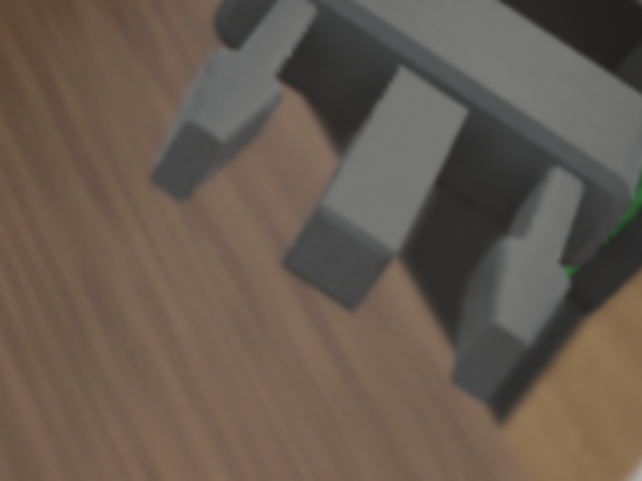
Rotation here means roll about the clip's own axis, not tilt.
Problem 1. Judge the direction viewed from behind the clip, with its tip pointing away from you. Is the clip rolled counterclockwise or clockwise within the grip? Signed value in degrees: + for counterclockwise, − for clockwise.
-9

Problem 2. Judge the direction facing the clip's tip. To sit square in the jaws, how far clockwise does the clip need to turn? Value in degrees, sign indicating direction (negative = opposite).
9

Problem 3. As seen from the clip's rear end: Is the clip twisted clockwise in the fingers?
yes

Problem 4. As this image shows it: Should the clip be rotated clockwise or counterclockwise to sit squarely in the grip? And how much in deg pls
9° clockwise
